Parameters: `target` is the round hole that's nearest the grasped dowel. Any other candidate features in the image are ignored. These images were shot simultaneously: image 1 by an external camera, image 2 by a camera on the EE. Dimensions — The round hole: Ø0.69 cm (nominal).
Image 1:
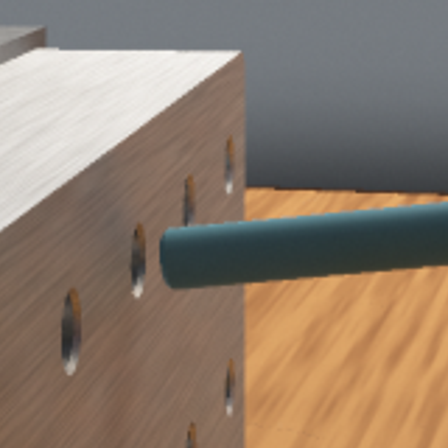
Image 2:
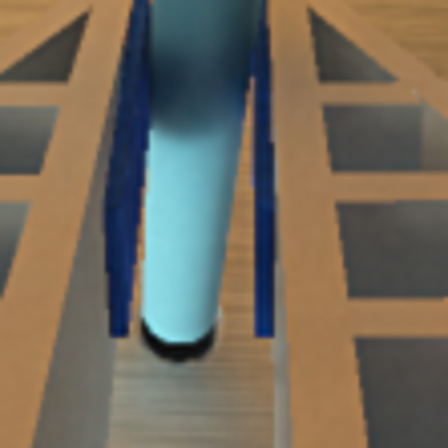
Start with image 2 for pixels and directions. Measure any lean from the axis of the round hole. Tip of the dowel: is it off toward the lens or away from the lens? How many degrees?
Away from the lens, 7°
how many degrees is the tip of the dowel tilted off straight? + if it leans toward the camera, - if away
-7°
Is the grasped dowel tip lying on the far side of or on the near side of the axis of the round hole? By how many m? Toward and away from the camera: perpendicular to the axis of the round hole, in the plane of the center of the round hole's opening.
0.000 m
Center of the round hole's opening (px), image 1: [138, 260]
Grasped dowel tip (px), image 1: [164, 260]
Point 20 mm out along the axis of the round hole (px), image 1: [326, 266]
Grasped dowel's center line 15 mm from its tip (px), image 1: [304, 247]
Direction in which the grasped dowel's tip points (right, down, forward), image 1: [-0.97, 0.09, 0.20]
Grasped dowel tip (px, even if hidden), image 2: [180, 310]
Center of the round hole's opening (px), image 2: [179, 324]
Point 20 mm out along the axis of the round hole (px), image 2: [189, 205]
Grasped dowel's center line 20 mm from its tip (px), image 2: [188, 214]
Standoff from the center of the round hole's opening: 0.003 m
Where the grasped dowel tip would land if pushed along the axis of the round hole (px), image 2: [178, 325]
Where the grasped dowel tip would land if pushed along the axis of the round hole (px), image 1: [138, 259]
